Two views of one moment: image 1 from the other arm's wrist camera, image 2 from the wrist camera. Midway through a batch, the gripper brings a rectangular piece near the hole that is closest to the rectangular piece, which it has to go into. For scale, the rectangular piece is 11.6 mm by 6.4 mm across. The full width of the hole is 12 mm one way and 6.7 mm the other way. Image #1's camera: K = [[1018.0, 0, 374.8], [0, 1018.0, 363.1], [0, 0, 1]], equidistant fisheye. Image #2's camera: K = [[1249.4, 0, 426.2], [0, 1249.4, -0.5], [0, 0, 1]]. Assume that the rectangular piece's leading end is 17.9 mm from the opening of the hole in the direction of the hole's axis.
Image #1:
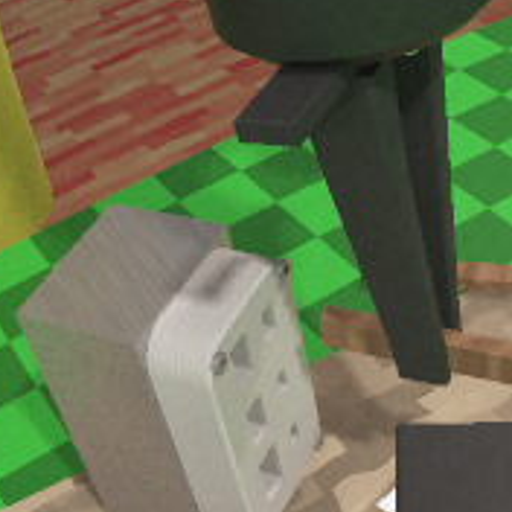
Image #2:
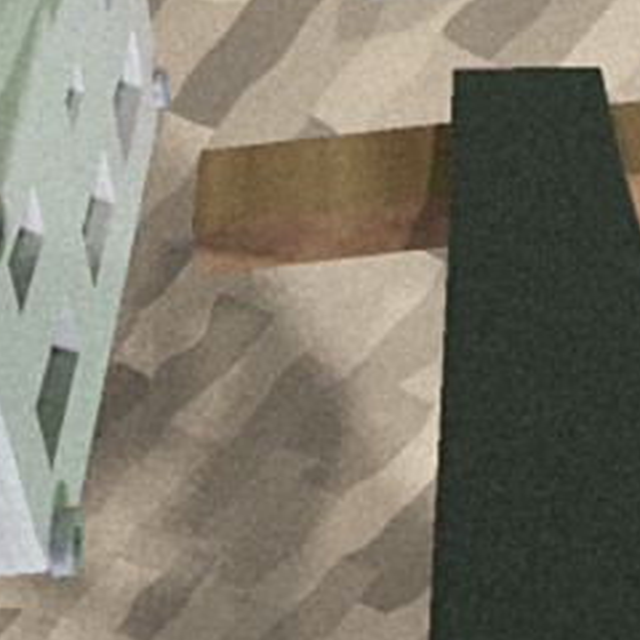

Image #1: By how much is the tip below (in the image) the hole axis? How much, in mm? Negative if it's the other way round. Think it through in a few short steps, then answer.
Tip at (325, 325), hole at (269, 321)
Gap along the axis ≈ 17.9 mm
Pushed straight in, it lands at (274, 313)
Its miss has a component of 9.0 px toward the top of the picture
Scale that way ≈ 3.21 px/mm
Offset = 9.0 / 3.21 = 2.8 mm
=> -2.8
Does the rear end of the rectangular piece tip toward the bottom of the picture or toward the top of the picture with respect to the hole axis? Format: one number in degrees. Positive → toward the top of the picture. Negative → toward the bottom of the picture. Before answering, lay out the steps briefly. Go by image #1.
Tip at (325, 325)
50 mm back along its center line: (483, 357)
If it were straight, that would be at (481, 361)
The difference has a component of 4.1 px toward the top of the picture
At about 3.42 px/mm, that's 4.1 / 3.42 = 1.2 mm
Its rear end leans asin(1.2 / 50) = 1° that way, so its tip points toward the bottom of the picture
=> 1
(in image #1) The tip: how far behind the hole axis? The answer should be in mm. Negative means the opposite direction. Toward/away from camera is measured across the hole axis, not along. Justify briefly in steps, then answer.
Image #1: tip at (325, 325), hole at (269, 321)
Image #2: tip at (201, 211), hole at (27, 249)
Let g be the gap along the axis, d the offset away from image #1's camera, and s the offset downward in image #1
s ≈ -2.8 mm
In image #1 it looks 17.1 mm out along the axis: 0.91 g + 0.42 d = 17.1
In image #2 it looks -2.6 mm across the axis (down is positive): -0.99 d + 0.14 s = -2.6
Solving: g = 17.8 mm, d = 2.2 mm
=> 2.2
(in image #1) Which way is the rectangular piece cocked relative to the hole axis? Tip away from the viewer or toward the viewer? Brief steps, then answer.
If it were straight, the rectangular piece would be seen about 68° from end-on
It's seen about 71° from end-on
Its rear end leans 71 - 68 = 3° away from the viewer, so its tip points toward the viewer
=> Toward
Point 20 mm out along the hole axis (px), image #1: (327, 335)
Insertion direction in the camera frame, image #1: [-0.92, -0.22, 0.32]
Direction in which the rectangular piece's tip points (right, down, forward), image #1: [-0.94, -0.20, 0.28]
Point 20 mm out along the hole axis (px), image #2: (226, 236)
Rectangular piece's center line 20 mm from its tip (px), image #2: (400, 188)
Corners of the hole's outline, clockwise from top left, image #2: (33, 185), (45, 235), (20, 316), (7, 264)
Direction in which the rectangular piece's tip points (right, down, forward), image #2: [-0.99, 0.11, -0.04]
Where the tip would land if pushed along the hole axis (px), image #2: (20, 222)
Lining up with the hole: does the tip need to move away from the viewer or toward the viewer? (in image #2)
Away
